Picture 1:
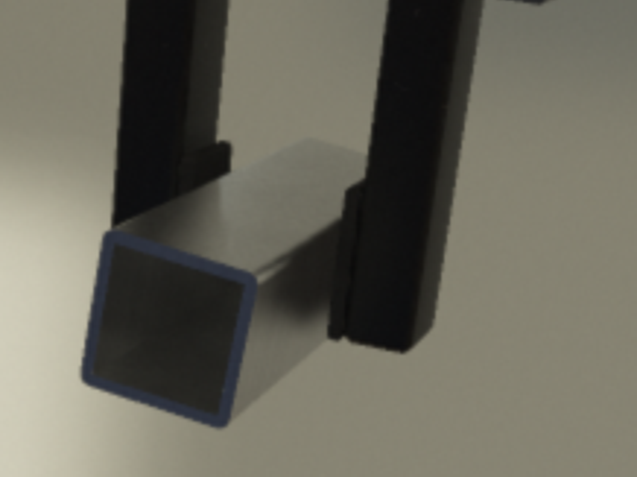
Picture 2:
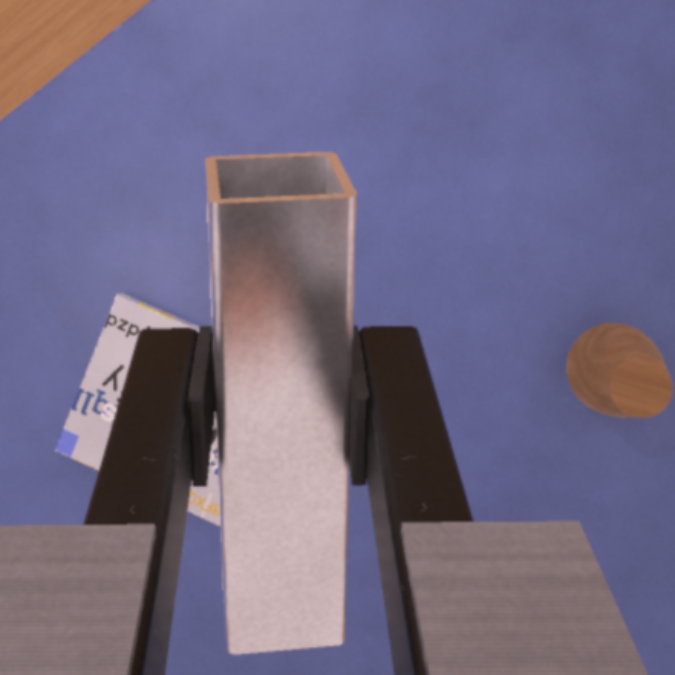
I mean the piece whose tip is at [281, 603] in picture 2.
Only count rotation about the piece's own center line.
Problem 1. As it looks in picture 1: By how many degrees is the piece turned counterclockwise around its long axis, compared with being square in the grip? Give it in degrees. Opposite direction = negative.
-5.9
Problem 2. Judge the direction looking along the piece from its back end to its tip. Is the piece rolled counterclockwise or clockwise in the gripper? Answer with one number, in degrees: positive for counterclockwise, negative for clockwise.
5.9
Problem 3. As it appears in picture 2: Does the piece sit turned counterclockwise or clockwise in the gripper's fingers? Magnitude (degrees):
5.9° counterclockwise
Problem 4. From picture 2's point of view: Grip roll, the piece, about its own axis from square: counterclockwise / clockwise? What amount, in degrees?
5.9° counterclockwise
